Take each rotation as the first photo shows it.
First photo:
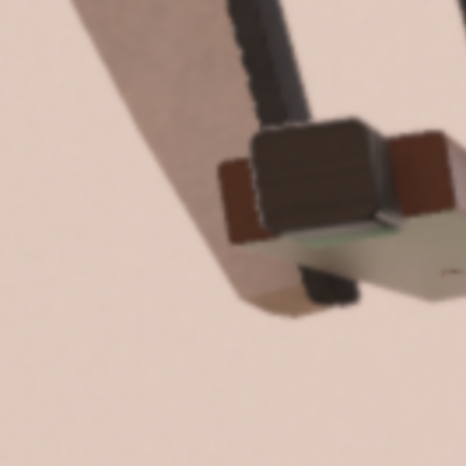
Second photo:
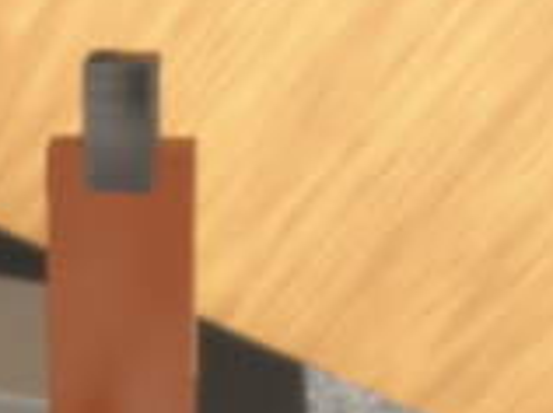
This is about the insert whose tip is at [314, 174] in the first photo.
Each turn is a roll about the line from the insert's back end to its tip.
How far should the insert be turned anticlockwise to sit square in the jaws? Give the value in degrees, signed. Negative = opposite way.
5.2
